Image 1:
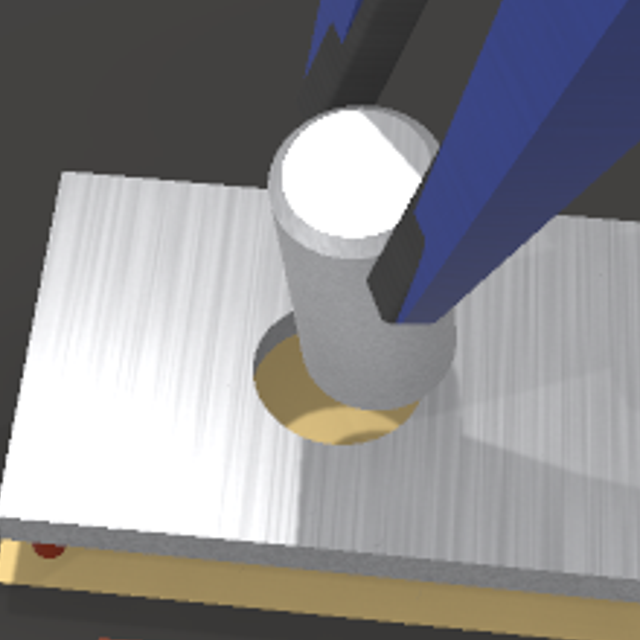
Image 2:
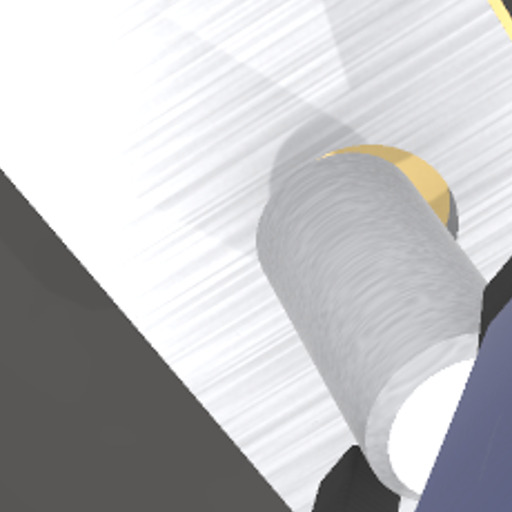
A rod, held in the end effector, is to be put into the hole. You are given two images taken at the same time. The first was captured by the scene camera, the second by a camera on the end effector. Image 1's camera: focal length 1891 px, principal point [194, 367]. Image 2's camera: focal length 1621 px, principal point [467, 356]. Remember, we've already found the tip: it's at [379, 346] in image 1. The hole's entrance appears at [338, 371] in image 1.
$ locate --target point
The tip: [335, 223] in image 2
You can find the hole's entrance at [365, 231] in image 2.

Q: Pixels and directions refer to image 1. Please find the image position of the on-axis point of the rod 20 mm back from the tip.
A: [370, 277]
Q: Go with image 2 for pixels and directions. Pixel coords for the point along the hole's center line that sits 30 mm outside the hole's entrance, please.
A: [400, 350]
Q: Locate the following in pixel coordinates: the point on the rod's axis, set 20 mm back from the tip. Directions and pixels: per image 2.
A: [387, 304]
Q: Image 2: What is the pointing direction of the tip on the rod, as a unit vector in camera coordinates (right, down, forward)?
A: [-0.37, -0.53, 0.76]
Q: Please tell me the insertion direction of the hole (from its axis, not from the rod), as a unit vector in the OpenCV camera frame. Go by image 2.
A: [-0.18, -0.52, 0.83]
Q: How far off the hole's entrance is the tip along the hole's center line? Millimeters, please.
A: 4 mm
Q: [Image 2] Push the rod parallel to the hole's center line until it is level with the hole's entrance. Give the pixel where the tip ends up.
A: [331, 208]
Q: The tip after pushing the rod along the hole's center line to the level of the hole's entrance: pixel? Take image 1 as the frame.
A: [376, 363]
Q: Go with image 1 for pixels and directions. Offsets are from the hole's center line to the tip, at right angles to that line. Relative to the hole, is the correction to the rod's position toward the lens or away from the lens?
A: Toward the lens
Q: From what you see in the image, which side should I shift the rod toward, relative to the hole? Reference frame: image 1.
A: The left
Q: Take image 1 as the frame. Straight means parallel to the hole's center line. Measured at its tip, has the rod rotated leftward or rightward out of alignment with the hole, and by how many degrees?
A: Rightward, 7°
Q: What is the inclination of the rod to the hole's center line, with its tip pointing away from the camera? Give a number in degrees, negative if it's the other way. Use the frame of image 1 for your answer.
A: 8
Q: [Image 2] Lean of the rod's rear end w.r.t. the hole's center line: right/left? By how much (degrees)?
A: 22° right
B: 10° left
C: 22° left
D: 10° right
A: D
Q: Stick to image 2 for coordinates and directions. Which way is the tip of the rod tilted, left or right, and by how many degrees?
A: Left, 10 degrees
